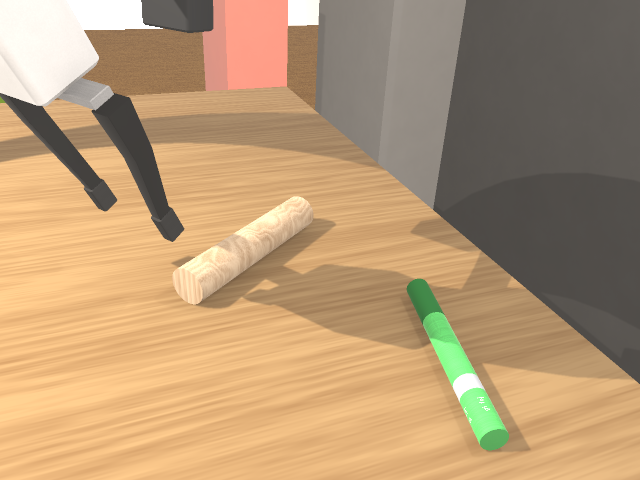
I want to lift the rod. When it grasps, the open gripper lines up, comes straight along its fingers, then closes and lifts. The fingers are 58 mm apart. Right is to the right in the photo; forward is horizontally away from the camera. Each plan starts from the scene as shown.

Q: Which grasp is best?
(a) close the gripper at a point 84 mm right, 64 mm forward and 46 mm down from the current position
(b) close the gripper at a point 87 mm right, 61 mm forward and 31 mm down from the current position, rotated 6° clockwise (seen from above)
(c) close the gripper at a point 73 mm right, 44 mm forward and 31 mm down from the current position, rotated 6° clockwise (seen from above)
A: (a)

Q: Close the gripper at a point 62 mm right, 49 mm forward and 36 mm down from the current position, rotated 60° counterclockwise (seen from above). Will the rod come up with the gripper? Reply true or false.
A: false

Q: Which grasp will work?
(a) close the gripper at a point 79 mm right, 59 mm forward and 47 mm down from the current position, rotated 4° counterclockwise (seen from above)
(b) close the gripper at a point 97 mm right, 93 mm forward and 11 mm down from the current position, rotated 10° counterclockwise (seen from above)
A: (a)

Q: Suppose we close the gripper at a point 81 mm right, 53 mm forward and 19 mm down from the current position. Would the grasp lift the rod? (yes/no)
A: no

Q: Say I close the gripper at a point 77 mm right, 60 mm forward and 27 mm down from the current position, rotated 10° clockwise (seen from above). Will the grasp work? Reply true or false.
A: false

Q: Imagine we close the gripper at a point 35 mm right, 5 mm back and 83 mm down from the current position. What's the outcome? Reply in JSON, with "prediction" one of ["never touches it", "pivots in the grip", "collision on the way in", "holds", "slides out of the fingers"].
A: {"prediction": "collision on the way in"}
